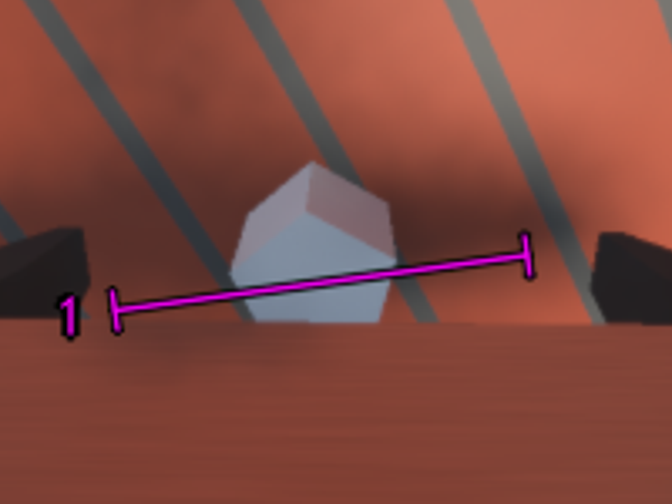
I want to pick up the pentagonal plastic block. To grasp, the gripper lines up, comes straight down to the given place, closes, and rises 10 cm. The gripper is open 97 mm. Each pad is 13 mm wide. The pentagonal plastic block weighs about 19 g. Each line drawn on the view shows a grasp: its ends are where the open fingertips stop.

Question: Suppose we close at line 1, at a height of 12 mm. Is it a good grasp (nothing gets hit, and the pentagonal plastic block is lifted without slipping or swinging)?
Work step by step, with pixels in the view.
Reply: Open fingertips: (114, 310) and (527, 255)
Way in: clear.
The fingers overlap it by 17 mm from their tips.
Width at the pads: 30 mm
Once gripped, the pads press on it about 20° from head-on.
Weight: about 19 g
Center of mass: (317, 257), 10 mm horizontally from the middle of where it's gripped
The pads can hold that.
Answer: Yes
